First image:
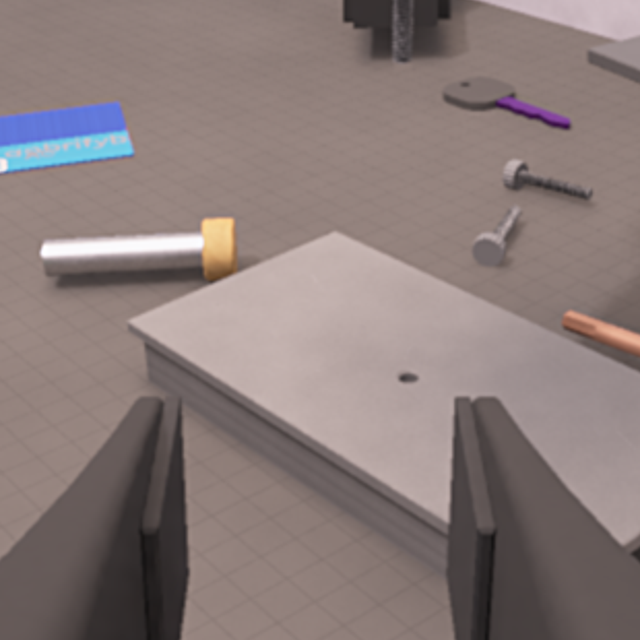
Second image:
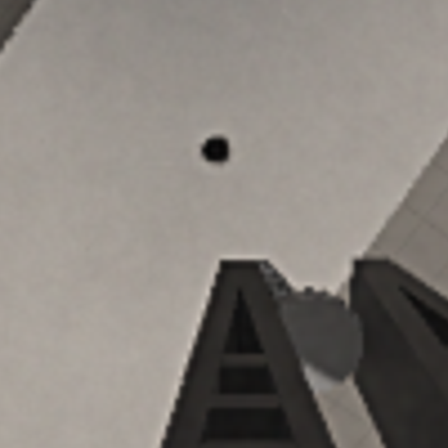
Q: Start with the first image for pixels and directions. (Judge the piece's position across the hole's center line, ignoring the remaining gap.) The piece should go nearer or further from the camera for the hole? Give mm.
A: Nearer, 3.5 mm.
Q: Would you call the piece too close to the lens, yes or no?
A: No
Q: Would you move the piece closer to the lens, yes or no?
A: Yes
